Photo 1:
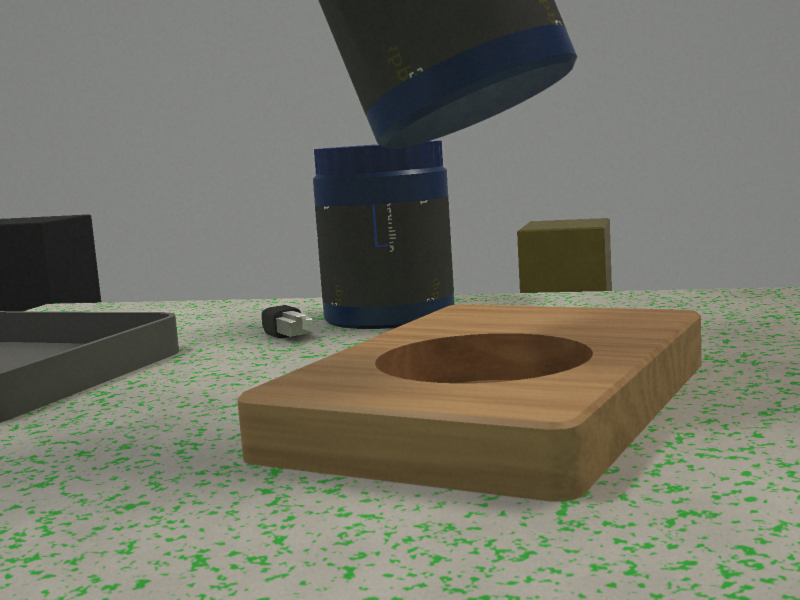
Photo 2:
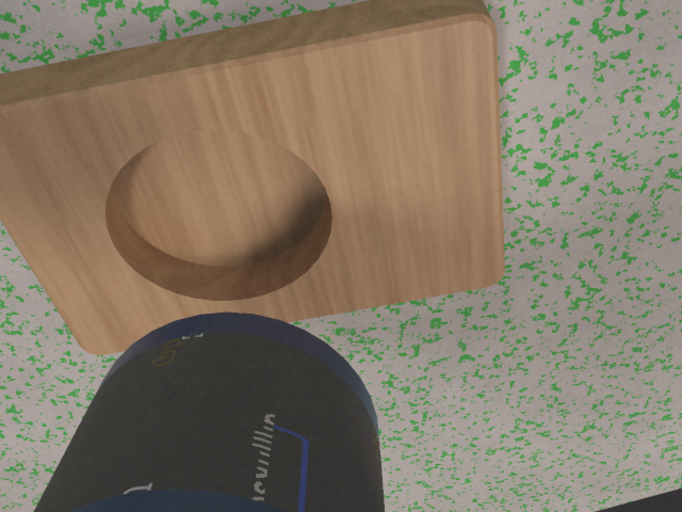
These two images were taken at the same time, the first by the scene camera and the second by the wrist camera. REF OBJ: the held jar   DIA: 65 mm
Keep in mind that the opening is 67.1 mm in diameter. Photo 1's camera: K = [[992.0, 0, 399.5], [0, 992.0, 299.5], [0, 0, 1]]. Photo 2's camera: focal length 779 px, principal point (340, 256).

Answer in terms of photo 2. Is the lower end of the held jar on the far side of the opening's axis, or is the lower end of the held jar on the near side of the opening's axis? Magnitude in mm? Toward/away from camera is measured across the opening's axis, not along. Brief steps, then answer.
Photo 2: leading end at (237, 434), opening at (220, 223)
Photo 1: leading end at (478, 107), opening at (482, 355)
Let g be the gap along the axis, d the offset away from photo 2's camera, and s the offset to the right in photo 2
s ≈ 6.0 mm
In photo 2 it looks 48.0 mm out along the axis: 0.65 g + 0.76 d - 0.01 s = 48.0
In photo 1 it looks 74.8 mm out along the axis: 0.97 g - 0.15 d + 0.17 s = 74.8
Solving: g = 75.8 mm, d = -1.6 mm
=> 1.6 mm to the near side
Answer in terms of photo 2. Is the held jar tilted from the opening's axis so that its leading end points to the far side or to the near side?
Far side
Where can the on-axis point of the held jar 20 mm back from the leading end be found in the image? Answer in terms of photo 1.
(453, 46)
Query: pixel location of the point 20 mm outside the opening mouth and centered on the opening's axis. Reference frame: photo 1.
(479, 292)
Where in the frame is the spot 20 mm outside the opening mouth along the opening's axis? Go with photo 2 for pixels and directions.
(218, 269)
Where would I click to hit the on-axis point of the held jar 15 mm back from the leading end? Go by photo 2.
(228, 477)
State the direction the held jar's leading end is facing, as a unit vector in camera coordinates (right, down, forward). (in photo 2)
[0.00, -0.39, 0.92]
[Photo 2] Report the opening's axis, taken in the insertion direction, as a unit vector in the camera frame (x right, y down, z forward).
[-0.08, -0.68, 0.73]
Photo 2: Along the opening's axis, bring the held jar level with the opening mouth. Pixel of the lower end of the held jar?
(241, 220)
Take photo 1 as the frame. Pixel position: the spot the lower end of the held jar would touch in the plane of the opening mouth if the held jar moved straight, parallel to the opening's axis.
(491, 351)
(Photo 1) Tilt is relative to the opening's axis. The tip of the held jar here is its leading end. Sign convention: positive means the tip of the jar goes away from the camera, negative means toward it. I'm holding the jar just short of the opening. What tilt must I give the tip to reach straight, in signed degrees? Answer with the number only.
8
